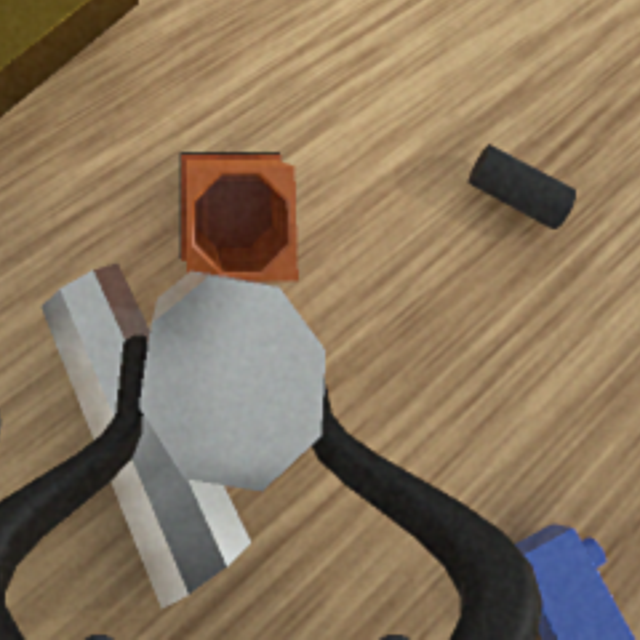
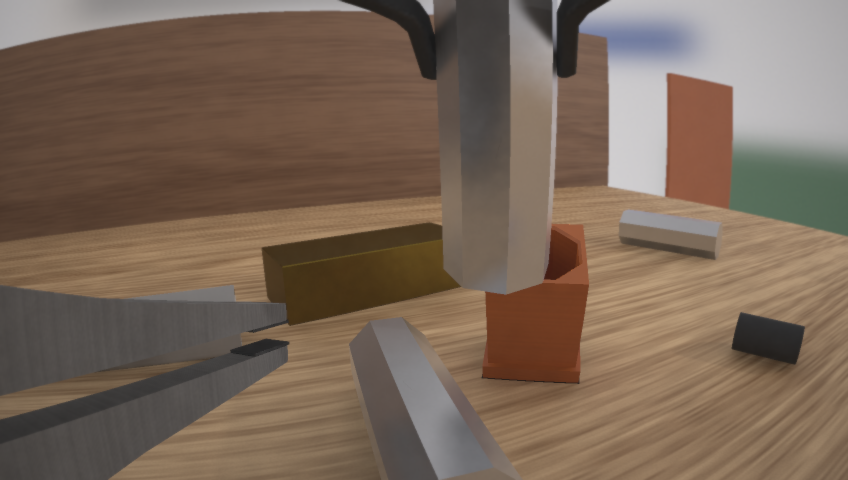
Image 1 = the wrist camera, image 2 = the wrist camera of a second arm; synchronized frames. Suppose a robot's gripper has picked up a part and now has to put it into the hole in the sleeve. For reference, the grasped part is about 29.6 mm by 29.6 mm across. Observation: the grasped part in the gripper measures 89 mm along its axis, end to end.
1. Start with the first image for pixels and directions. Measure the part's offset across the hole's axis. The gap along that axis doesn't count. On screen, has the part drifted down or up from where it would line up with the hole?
Down
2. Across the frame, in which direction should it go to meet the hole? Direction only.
right
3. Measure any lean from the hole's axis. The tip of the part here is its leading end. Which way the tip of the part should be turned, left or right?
It should be turned to the right.
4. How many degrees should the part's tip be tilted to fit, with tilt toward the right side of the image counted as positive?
2°
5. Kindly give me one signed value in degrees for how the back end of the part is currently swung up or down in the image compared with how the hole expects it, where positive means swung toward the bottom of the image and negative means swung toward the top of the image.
-11°
